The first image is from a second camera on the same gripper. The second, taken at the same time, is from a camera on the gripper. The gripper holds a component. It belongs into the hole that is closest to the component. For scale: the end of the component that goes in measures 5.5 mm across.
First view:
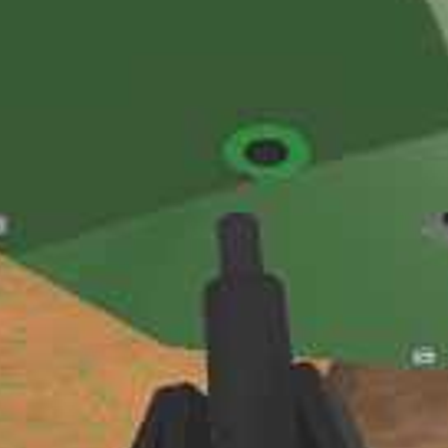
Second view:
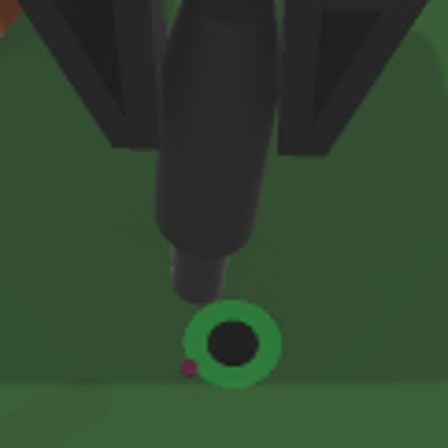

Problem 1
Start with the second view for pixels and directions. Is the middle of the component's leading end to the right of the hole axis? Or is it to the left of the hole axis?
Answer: Left
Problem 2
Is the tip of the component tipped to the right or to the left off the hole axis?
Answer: Left
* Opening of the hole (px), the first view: (266, 152)
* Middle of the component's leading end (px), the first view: (237, 220)
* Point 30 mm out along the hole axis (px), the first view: (263, 358)
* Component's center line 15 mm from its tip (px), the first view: (246, 322)
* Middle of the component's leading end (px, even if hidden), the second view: (196, 285)
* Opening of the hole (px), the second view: (232, 343)
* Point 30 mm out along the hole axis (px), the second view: (233, 140)
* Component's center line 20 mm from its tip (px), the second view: (213, 142)
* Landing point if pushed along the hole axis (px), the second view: (198, 342)
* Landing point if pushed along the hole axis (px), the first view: (239, 159)
